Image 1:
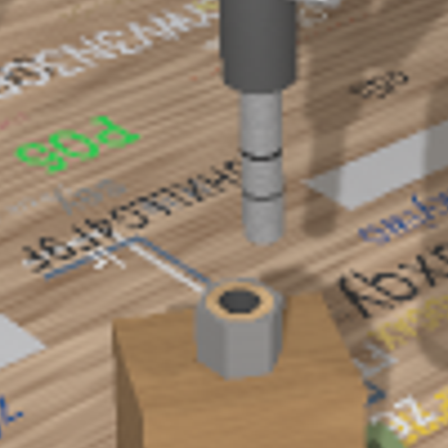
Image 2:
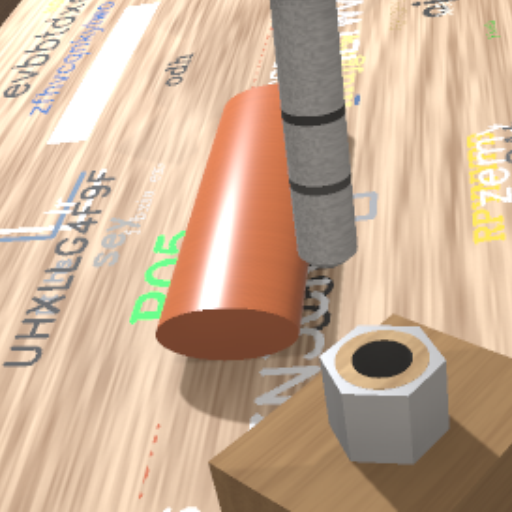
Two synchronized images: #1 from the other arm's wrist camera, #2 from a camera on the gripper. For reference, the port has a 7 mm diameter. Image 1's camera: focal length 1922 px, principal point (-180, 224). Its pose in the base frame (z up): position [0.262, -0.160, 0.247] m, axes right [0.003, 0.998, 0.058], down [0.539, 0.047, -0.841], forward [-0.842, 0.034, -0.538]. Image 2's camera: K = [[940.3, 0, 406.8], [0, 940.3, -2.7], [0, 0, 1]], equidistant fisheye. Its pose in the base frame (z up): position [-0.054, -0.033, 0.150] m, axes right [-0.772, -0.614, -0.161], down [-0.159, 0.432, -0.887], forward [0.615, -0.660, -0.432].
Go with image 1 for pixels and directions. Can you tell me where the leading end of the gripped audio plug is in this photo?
(263, 236)
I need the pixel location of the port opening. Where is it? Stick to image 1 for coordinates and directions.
(239, 301)
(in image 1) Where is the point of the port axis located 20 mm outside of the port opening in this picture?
(239, 199)
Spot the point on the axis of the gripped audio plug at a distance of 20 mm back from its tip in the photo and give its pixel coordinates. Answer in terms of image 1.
(261, 130)
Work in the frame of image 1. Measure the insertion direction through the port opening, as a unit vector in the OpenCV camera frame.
[0.12, 0.83, 0.54]
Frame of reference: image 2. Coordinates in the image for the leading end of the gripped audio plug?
(328, 256)
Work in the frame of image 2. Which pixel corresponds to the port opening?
(382, 358)
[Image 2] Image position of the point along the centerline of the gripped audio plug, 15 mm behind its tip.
(315, 127)
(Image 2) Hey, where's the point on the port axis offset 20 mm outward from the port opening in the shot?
(368, 210)
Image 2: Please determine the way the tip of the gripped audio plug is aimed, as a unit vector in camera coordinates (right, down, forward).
[0.06, 0.96, 0.26]
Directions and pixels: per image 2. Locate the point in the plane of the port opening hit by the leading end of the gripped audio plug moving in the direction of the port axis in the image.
(341, 362)
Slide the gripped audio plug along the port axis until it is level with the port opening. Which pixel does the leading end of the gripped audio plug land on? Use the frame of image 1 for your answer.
(263, 311)
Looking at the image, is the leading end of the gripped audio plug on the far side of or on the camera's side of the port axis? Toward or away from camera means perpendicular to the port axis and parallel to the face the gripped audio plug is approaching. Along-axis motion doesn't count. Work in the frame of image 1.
Camera's side
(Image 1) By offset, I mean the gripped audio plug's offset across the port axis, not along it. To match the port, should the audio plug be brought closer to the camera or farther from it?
Farther
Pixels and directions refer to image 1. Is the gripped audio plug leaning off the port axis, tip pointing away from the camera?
Yes
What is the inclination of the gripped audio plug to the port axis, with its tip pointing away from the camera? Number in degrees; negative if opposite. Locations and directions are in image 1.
+2
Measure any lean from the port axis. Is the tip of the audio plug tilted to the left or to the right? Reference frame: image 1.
The tip is tilted to the right.
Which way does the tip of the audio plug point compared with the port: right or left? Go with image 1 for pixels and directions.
Right
